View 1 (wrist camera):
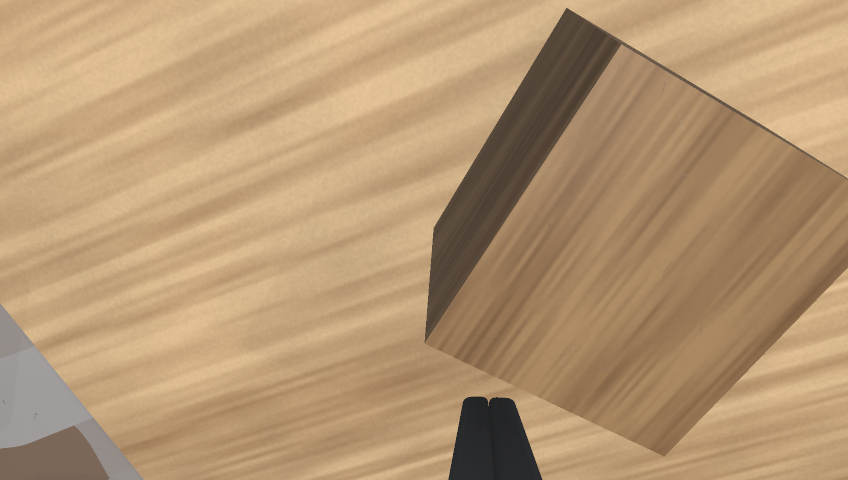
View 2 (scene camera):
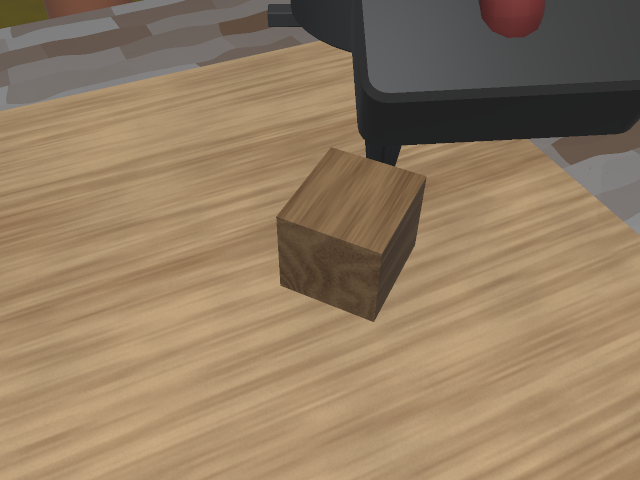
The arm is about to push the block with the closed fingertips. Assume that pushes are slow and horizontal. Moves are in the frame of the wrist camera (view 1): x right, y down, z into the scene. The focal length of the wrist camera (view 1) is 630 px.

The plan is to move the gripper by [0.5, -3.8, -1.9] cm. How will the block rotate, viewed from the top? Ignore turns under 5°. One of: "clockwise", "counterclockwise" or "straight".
clockwise
